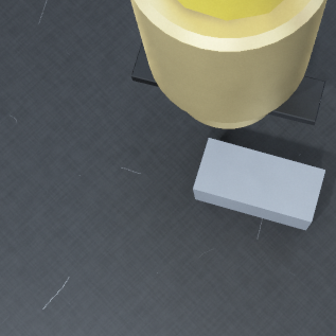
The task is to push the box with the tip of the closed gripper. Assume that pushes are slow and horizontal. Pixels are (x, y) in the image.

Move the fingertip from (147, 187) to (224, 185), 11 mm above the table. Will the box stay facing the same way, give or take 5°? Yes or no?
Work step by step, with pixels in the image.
In the image, it goes mostly right.
The center of mass is at (258, 185).
The push's line passes through the center of mass.
Pushing right, through the center of mass, slides it with almost no turn.
Answer: Yes
